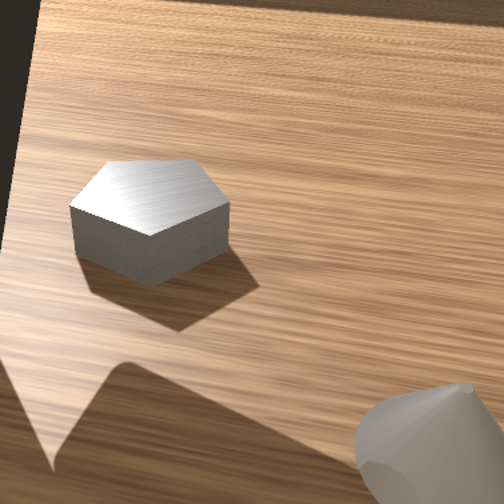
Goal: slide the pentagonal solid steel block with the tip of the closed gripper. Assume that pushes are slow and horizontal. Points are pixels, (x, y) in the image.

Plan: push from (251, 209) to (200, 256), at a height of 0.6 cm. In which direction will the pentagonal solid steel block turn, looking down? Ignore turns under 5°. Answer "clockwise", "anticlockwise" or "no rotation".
clockwise
